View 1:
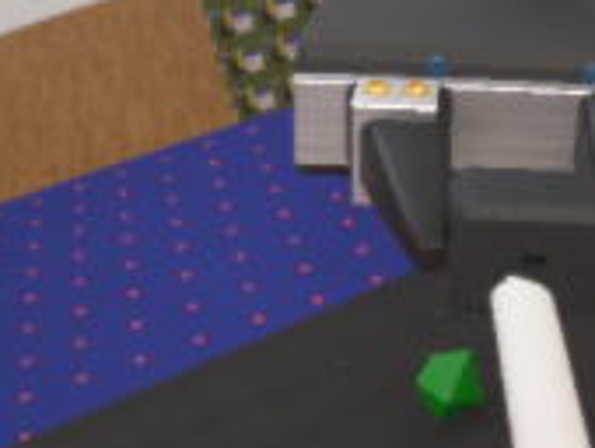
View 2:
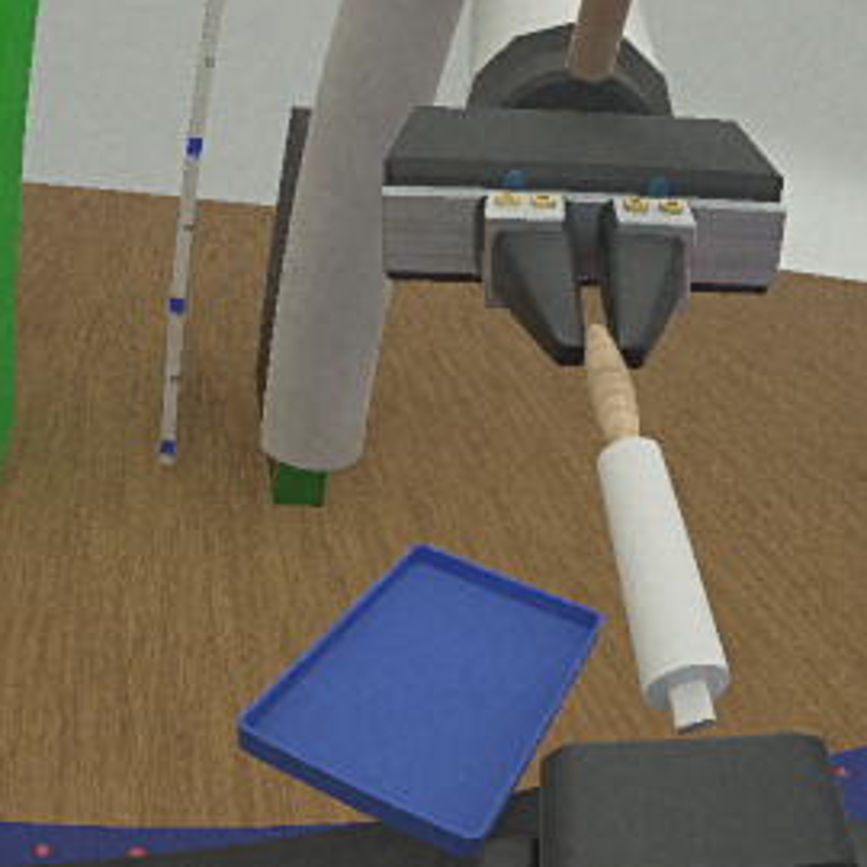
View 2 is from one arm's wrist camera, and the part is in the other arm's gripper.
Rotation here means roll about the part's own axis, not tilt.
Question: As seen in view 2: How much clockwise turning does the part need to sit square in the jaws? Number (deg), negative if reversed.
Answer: 22
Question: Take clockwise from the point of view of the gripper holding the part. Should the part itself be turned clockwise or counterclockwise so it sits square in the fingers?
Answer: Counterclockwise
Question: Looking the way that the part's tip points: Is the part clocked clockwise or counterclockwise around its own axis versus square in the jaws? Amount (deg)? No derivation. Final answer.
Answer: Clockwise, 22°
